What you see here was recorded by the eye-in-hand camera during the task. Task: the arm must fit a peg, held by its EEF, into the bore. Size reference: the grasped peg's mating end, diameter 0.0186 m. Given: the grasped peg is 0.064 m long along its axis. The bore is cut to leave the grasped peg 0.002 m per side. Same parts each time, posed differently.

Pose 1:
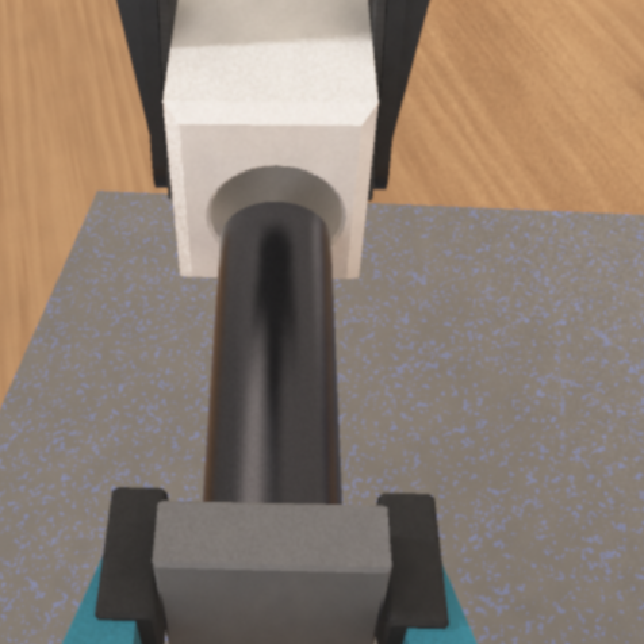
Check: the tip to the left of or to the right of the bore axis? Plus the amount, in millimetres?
0 mm

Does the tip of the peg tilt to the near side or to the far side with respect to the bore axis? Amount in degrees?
0°

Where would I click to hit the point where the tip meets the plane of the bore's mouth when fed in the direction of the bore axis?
[275, 218]

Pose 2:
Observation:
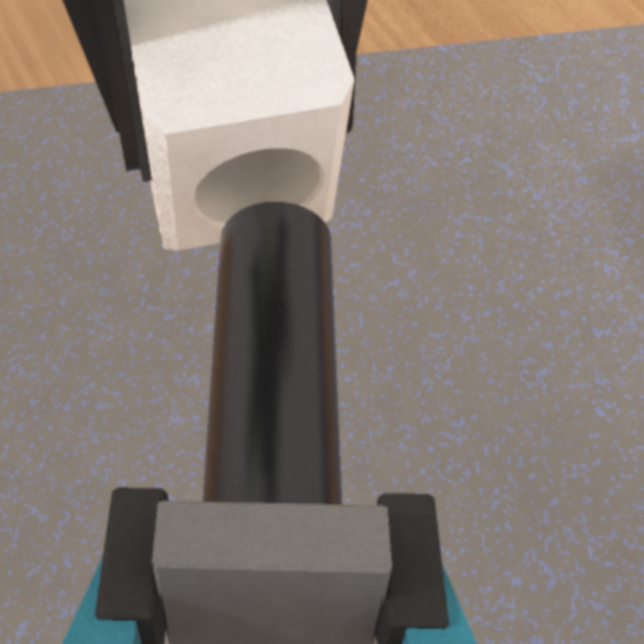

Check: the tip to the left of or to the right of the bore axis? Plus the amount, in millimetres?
0 mm

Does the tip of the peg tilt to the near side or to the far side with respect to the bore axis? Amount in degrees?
15° to the far side

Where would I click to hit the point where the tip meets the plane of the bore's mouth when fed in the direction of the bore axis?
[259, 181]

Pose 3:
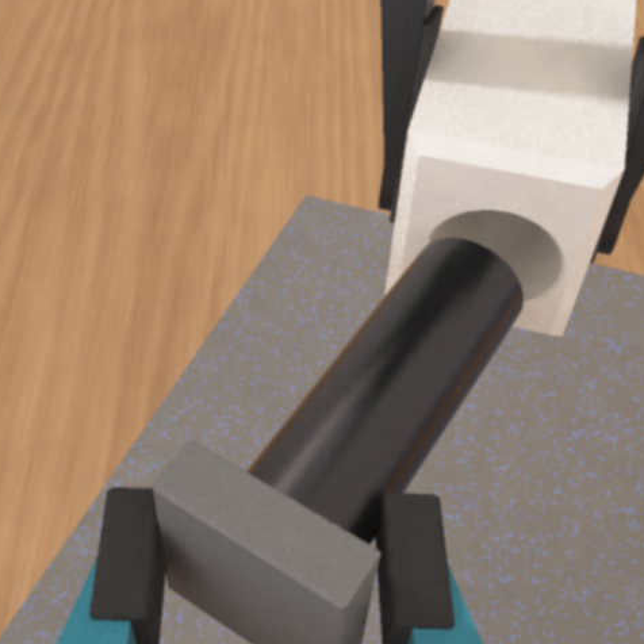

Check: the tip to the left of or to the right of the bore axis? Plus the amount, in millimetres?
3 mm left

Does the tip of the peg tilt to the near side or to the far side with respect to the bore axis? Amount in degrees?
1° to the far side

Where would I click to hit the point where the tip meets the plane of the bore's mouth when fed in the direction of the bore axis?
[478, 235]

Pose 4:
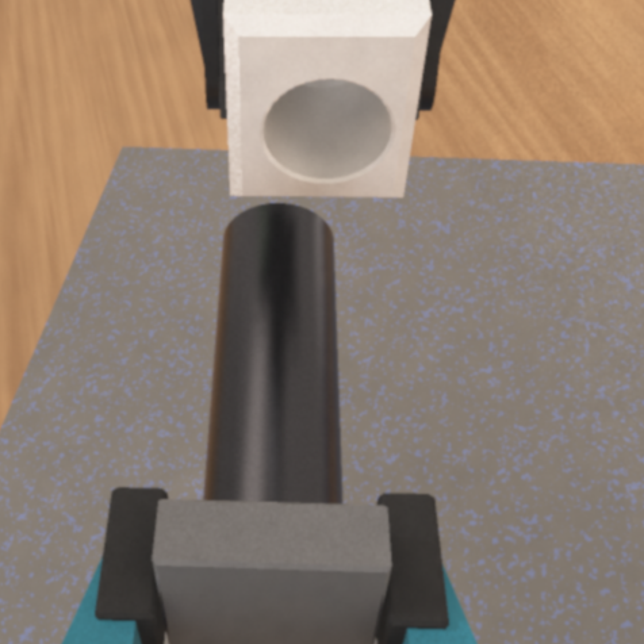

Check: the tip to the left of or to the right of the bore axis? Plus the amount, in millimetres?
9 mm left

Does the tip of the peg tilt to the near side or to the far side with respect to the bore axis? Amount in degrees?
1° to the far side

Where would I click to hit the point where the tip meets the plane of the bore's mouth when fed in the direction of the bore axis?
[279, 159]

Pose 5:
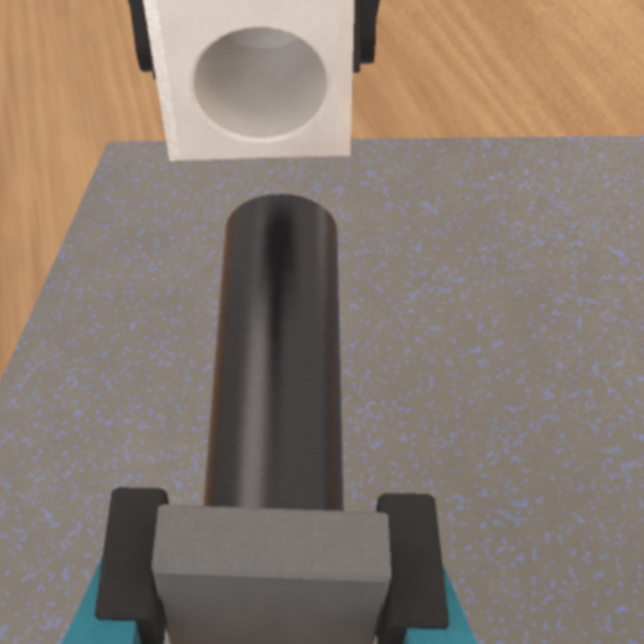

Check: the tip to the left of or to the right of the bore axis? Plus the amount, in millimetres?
4 mm right

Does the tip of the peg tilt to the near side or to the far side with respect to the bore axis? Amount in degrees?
2° to the near side

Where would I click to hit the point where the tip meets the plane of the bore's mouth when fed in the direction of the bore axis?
[281, 153]

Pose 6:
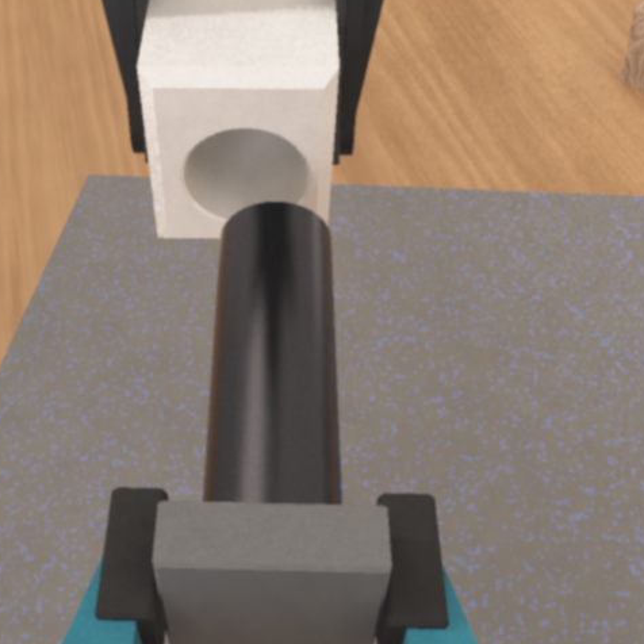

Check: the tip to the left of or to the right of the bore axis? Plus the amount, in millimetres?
5 mm right

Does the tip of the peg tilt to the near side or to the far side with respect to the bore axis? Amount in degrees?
0°

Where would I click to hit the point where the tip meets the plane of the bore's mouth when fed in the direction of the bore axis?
[276, 172]

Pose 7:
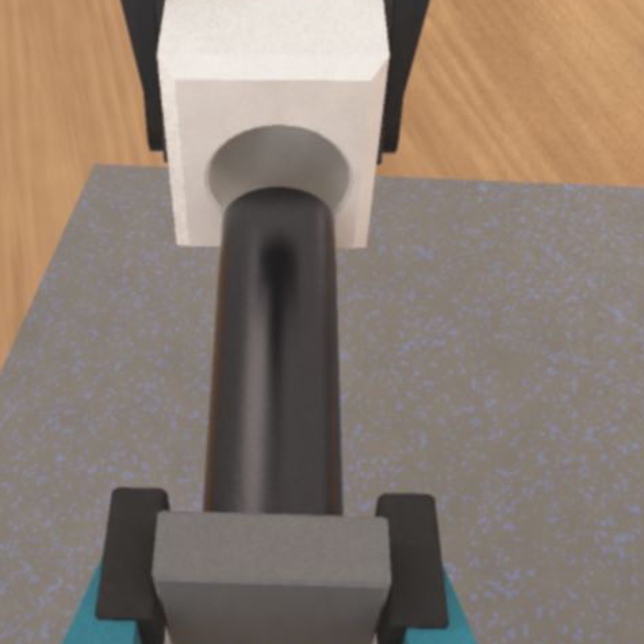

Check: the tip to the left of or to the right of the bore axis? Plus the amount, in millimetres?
0 mm

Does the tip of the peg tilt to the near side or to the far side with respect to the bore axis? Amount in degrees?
4° to the near side

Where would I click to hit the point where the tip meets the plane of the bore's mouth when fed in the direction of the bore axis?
[278, 212]
